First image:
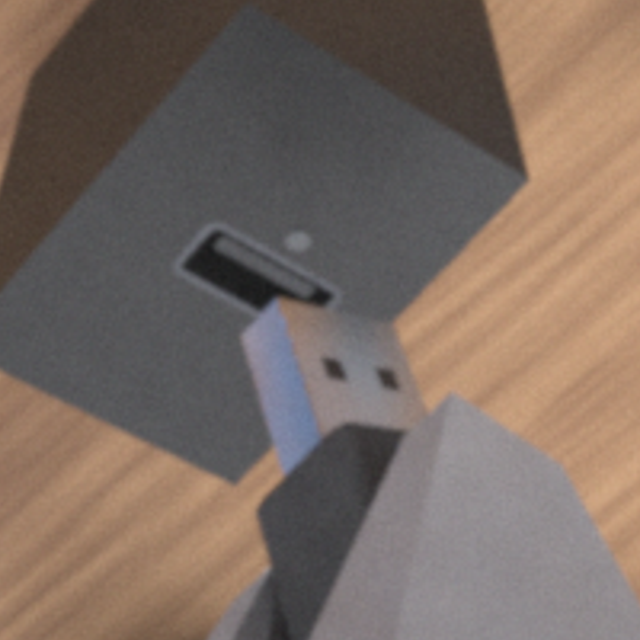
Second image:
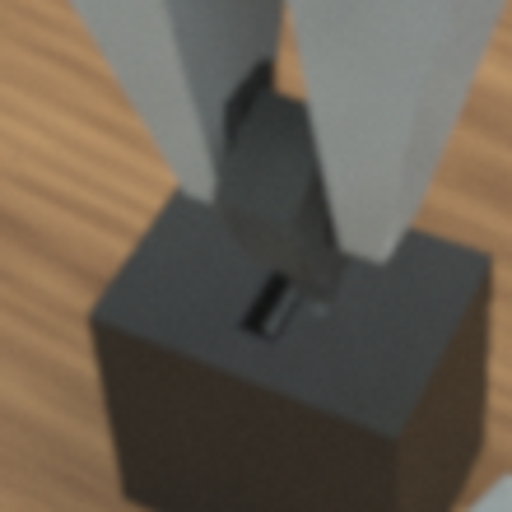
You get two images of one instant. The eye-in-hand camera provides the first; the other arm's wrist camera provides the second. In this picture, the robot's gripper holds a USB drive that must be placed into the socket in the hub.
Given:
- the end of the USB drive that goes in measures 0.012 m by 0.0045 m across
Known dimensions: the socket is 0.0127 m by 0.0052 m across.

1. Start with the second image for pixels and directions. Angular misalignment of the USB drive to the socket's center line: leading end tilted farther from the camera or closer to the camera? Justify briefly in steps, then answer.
Leading end at [333, 252]
20 mm back along its center line: [295, 188]
If it were straight, that would be at [327, 136]
The difference has a component of 42.3 px closer to the camera
At about 7.08 px/mm, that's 42.3 / 7.08 = 6.0 mm
Its rear end leans asin(6.0 / 20) = 17° that way, so its leading end points farther from the camera
So: farther
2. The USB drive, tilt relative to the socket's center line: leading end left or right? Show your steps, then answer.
Leading end at [333, 252]
20 mm back along its center line: [295, 188]
If it were straight, that would be at [327, 136]
The difference has a component of 36.1 px left
At about 9.38 px/mm, that's 36.1 / 9.38 = 3.8 mm
Its rear end leans asin(3.8 / 20) = 11° that way, so its leading end points right
So: right
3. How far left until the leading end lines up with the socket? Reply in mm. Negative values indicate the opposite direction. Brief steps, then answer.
Leading end at [333, 252], socket at [279, 296]
Gap along the axis ≈ 12.6 mm
Pushed straight in, it lands at [336, 318]
Its miss has a component of 55.5 px right
Scale that way ≈ 8.33 px/mm
Offset = 55.5 / 8.33 = 6.7 mm
So: 6.7
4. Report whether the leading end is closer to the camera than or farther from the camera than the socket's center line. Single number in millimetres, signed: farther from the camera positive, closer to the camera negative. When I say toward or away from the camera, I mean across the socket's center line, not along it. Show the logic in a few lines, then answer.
The second image: leading end at [333, 252], socket at [279, 296]
The first image: leading end at [318, 328], socket at [258, 281]
Let g be the gap along the axis, d the offset away from the second image's camera, and s the offset to the right in the second image
s ≈ 6.7 mm
In the second image it looks 4.5 mm out along the axis: 0.61 g + 0.8 d - 0.02 s = 4.5
In the first image it looks 4.5 mm across the axis (right is positive): -0.99 d + 0.11 s = 4.5
Solving: g = 12.6 mm, d = -3.8 mm
So: -3.8
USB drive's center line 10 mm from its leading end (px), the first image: [360, 446]
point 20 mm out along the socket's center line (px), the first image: [254, 470]
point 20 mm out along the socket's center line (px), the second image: [270, 189]
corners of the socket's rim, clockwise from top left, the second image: [284, 252], [321, 266], [274, 343], [236, 328]
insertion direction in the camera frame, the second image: [0.05, 0.72, 0.69]
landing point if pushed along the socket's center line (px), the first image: [315, 220]
